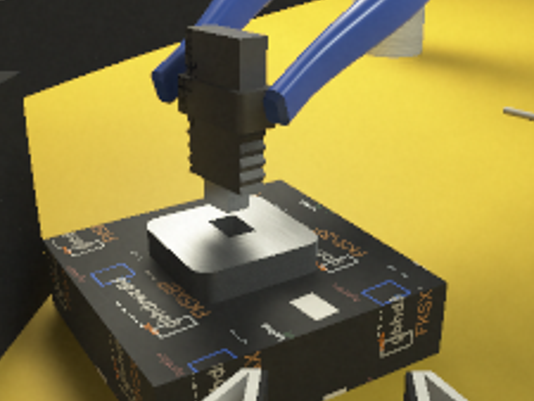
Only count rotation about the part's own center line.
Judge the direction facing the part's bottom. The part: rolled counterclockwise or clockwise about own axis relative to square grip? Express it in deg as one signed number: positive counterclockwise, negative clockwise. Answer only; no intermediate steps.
19
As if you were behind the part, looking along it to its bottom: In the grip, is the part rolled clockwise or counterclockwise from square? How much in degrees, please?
clockwise, 19°
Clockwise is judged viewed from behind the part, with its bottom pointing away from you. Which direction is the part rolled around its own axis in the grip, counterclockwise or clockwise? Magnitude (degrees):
clockwise, 19°
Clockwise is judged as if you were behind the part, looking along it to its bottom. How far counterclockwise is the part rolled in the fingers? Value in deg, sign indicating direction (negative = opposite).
-19
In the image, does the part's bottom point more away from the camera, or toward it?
away
